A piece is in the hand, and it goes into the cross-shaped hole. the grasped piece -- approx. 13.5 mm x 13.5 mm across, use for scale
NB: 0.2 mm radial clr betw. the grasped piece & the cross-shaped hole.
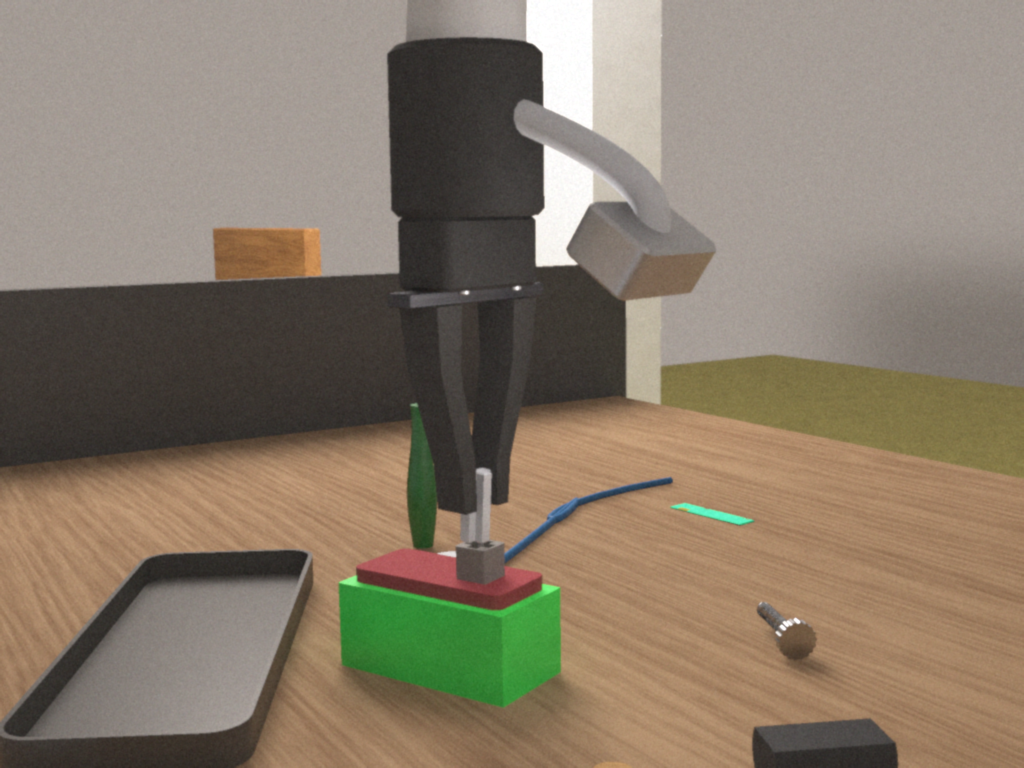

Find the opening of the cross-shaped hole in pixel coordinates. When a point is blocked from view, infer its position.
(480, 544)
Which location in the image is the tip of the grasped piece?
(474, 539)
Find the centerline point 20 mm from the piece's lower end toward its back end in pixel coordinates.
(475, 497)
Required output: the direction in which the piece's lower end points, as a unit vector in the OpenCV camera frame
[-0.03, 0.99, 0.15]
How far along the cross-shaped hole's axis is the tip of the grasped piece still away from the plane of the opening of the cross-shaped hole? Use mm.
4 mm
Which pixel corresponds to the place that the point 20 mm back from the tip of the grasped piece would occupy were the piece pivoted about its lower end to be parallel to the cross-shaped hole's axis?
(473, 497)
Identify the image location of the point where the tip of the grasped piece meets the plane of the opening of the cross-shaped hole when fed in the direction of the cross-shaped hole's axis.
(474, 548)
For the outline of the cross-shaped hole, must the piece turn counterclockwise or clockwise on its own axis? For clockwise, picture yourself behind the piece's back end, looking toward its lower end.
counterclockwise
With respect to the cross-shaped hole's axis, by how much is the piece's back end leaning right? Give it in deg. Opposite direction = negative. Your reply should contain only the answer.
3
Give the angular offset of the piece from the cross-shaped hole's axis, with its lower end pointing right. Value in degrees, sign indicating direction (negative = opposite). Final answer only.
-3
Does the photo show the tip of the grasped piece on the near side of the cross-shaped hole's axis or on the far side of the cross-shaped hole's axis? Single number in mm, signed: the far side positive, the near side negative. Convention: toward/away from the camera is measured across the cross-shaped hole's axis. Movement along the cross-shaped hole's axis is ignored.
-7
